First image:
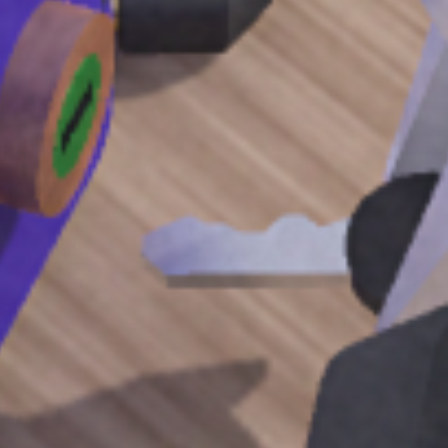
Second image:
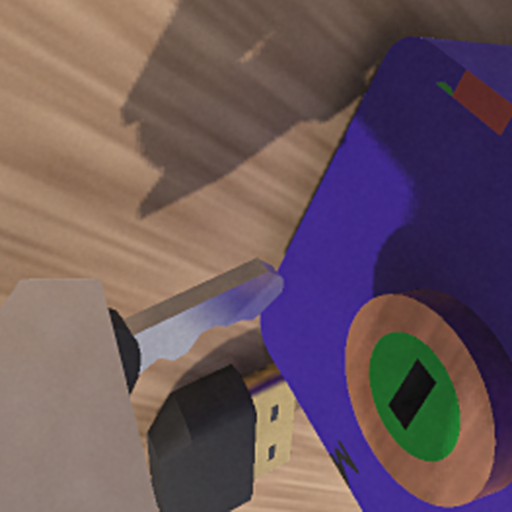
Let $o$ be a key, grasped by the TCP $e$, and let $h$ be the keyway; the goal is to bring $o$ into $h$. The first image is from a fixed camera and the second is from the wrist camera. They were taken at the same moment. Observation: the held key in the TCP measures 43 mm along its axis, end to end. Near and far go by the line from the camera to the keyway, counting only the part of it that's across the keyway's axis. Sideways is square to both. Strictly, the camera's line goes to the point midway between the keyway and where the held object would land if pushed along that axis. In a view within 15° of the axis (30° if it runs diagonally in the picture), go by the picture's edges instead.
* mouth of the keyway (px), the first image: [76, 116]
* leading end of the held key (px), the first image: [143, 251]
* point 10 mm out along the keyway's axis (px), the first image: [159, 139]
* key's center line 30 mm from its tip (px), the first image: [399, 249]
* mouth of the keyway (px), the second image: [411, 394]
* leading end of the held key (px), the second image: [276, 278]
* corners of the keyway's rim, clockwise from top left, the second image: [417, 357], [437, 382], [405, 430], [388, 405]
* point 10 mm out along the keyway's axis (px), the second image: [355, 409]
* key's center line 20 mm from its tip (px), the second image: [158, 335]
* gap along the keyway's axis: 0.8 cm
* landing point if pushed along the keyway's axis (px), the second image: [317, 273]
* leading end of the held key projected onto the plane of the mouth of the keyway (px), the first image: [80, 233]
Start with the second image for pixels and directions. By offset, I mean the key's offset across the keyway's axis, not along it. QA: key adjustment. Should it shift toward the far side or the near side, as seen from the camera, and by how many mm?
Near side, 12 mm
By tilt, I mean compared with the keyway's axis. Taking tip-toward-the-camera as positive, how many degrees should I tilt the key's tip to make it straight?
-10.9 degrees
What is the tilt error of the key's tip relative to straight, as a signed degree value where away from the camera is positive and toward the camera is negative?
-10.9°
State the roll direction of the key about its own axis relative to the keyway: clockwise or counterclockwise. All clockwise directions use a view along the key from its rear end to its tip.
counterclockwise
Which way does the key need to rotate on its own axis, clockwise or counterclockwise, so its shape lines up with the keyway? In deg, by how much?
clockwise, 6.7°
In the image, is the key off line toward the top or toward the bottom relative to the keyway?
Toward the top
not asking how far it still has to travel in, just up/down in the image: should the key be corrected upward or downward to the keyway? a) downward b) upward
a
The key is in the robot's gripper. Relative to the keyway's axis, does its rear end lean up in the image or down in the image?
down
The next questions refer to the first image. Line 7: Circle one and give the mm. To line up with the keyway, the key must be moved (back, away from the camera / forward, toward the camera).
Forward, toward the camera, 16 mm
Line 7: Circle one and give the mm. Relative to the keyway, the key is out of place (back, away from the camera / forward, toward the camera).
Back, away from the camera, 16 mm
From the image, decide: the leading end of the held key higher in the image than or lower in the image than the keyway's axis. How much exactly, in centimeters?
lower, 1.3 cm
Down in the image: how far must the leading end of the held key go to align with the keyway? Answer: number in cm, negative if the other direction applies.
-1.3
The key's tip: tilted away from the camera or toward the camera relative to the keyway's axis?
toward
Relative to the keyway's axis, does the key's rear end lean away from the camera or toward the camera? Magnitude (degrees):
away, 6.6°
